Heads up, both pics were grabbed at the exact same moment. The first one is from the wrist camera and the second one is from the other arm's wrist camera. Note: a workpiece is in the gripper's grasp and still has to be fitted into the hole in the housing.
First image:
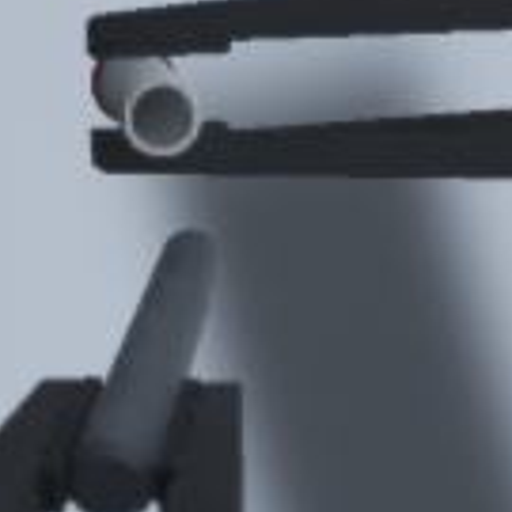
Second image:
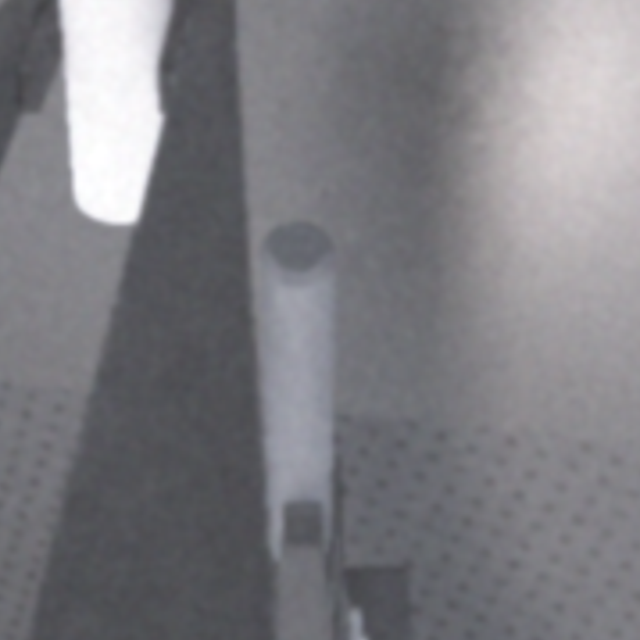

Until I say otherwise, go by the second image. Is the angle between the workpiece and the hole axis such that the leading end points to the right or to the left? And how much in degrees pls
Left, 1 degree
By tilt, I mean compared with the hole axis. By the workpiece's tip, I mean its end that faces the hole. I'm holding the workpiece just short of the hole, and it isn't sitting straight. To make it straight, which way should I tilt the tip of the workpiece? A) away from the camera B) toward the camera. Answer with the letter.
A
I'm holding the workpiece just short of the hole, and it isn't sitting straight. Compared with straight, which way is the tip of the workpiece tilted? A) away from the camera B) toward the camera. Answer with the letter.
B
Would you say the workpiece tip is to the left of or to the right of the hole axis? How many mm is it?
Right, 21.5 mm
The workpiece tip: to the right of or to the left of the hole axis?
Right
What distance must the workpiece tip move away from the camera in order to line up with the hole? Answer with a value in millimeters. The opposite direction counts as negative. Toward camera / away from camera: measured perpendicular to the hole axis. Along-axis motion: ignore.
5.4
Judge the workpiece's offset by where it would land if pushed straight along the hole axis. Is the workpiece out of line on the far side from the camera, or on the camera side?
On the camera side, 5.4 mm.
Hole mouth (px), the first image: x=162, y=117
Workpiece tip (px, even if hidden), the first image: x=192, y=255
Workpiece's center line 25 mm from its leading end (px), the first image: x=173, y=307
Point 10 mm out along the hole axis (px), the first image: x=172, y=130
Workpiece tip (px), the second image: x=298, y=247
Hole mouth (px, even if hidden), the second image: x=127, y=191
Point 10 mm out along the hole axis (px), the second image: x=131, y=255
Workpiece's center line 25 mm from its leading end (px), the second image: x=298, y=356
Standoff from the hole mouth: 6.0 mm
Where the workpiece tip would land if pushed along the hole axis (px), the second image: x=297, y=208
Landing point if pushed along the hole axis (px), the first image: x=185, y=245
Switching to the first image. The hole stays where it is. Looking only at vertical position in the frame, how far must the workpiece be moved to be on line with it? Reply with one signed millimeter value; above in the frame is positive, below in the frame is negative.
+21.9 mm
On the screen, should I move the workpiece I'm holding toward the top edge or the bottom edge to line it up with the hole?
top
